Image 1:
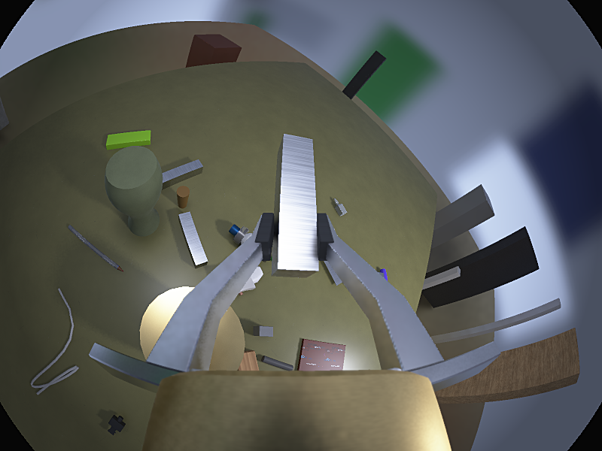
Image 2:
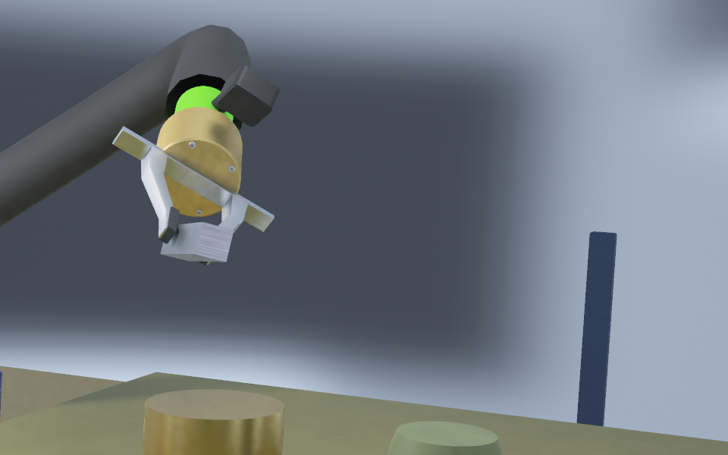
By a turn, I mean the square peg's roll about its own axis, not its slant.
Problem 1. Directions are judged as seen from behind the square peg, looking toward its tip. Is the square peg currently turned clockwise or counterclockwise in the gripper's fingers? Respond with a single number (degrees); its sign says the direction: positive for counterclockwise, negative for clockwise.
-15
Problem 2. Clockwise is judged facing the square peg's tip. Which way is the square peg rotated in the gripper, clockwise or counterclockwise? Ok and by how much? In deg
15 deg counterclockwise
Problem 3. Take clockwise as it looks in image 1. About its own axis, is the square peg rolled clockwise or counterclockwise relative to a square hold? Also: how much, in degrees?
15 deg clockwise
